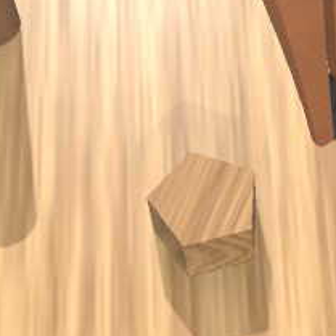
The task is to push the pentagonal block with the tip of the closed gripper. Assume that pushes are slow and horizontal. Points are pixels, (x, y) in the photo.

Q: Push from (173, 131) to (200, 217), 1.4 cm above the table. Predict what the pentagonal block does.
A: It slides along with almost no turn.
